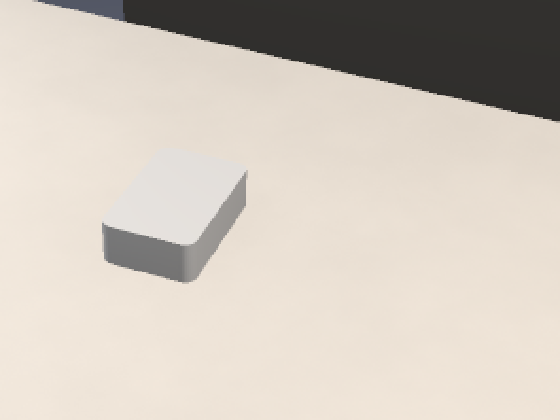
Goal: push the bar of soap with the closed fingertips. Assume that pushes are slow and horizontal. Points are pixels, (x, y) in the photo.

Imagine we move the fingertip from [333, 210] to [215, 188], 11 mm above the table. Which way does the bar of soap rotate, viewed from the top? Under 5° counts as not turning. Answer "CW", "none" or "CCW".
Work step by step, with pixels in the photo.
In the photo, it goes mostly left.
The center of mass is at [176, 211].
The push's line passes above the center of mass.
Pushing left, above the center of mass, turns it counterclockwise.
Answer: CCW
